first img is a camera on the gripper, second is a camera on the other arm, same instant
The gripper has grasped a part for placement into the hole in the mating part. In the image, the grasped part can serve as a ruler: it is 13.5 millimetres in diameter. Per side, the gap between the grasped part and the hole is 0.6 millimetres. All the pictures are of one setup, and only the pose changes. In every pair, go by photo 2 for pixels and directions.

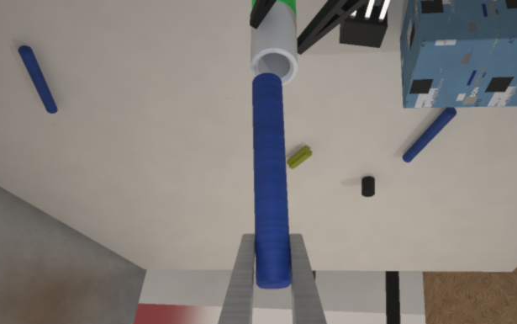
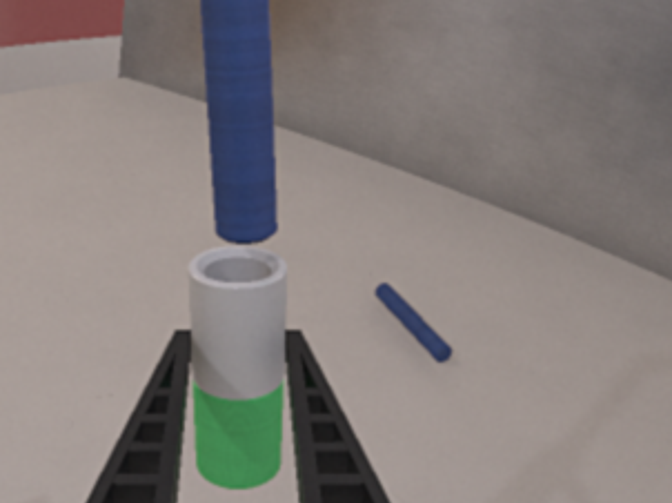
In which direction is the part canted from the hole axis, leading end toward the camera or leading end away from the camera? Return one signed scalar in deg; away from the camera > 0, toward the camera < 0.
-1
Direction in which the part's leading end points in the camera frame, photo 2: [0.05, 0.87, 0.49]

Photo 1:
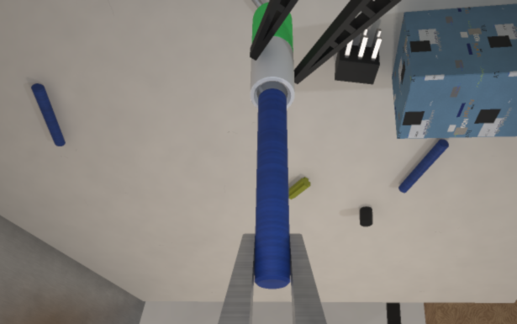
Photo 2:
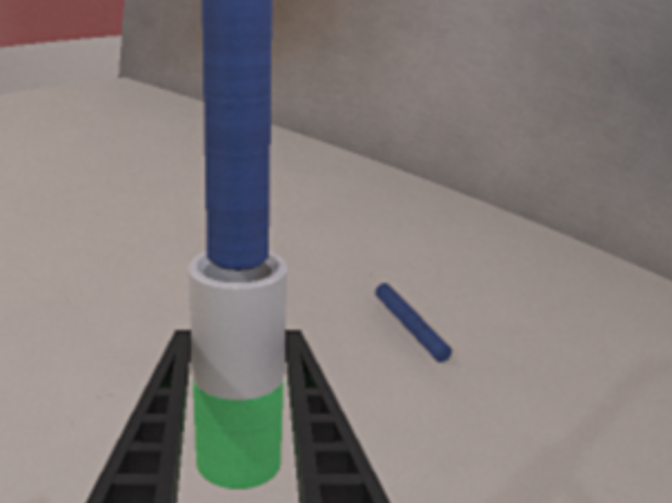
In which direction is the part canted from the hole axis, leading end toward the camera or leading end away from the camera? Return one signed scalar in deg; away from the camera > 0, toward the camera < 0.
0
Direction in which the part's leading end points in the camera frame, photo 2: [0.00, 0.86, 0.50]

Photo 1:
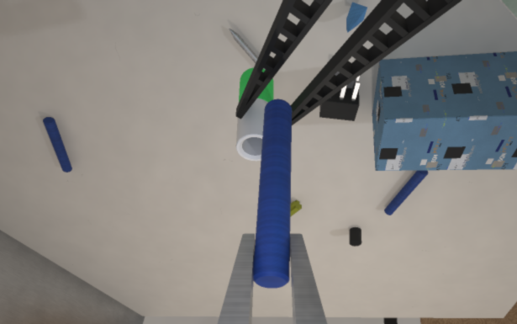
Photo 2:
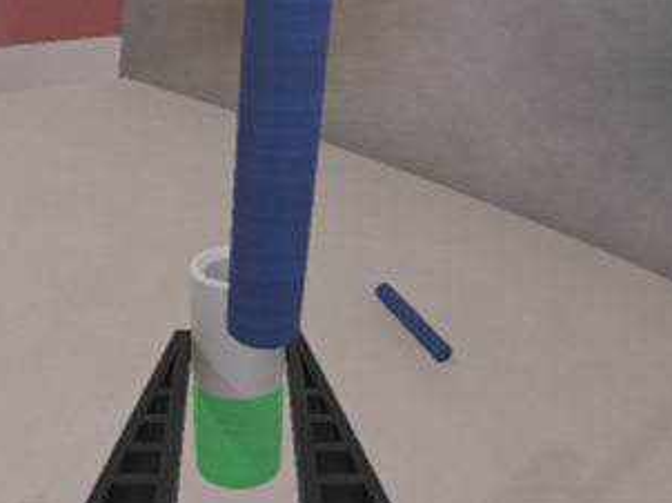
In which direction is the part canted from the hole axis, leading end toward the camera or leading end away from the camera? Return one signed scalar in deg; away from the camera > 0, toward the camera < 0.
1
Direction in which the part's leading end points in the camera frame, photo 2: [-0.05, 0.85, 0.52]
